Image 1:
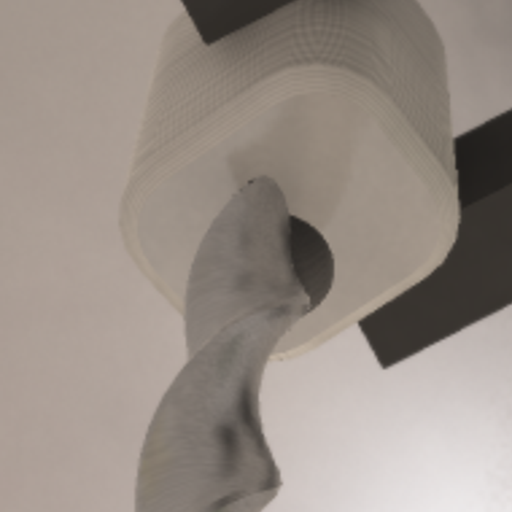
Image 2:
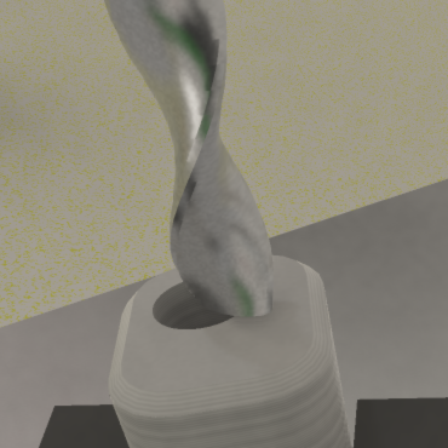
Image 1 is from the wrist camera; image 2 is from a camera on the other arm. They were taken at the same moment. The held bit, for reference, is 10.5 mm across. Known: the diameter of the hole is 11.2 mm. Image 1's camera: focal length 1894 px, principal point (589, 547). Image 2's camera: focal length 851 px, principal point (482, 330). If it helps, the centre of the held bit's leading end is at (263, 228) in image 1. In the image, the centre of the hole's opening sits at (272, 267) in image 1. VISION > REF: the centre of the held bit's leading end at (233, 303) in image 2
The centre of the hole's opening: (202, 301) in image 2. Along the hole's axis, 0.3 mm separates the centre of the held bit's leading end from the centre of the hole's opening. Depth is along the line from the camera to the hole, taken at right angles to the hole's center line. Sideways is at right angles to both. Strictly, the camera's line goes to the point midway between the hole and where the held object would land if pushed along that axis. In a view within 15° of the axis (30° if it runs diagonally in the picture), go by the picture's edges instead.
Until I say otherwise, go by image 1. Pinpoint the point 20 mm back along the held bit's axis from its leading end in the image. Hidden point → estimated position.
(239, 343)

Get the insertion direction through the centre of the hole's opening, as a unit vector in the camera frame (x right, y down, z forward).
[-0.09, -0.58, 0.81]

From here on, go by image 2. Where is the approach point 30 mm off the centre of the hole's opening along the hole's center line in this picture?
(129, 39)

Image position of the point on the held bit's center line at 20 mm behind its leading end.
(195, 134)

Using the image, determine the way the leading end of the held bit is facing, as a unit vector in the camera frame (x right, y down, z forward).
[0.04, 0.84, 0.54]

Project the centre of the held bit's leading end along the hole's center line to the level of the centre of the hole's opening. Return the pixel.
(234, 305)

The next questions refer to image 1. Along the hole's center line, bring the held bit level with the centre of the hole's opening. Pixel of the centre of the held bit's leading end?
(264, 226)

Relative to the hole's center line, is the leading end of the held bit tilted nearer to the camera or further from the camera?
nearer

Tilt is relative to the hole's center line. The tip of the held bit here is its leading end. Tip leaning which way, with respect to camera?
Toward the camera.

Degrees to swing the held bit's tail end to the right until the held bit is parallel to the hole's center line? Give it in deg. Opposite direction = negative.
3

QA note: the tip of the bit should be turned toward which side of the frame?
Left

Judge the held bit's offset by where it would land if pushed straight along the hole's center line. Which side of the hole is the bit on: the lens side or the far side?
the lens side
